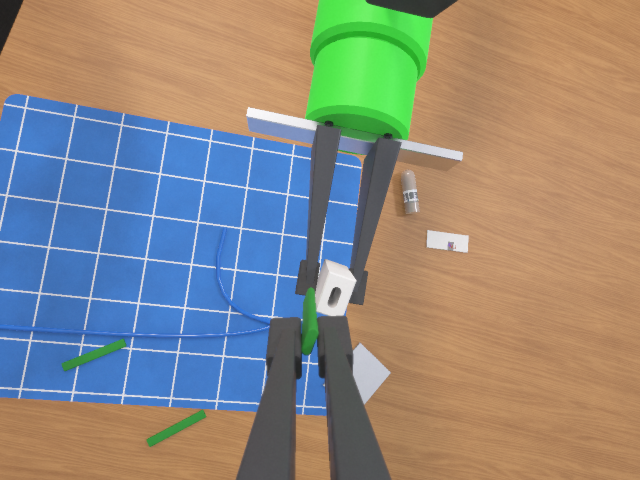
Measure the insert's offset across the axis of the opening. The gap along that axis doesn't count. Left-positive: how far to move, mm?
-12 mm

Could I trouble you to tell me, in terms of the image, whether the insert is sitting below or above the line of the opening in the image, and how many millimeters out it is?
Above, 1 mm

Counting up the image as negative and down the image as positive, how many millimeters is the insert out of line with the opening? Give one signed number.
-1 mm

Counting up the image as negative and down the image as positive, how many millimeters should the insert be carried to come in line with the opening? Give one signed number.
+1 mm

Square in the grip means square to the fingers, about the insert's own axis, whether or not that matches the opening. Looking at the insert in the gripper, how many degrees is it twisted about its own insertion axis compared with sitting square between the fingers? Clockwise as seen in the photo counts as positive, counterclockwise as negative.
21°

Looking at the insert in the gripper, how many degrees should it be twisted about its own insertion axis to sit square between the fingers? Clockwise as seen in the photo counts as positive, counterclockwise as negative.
-21°
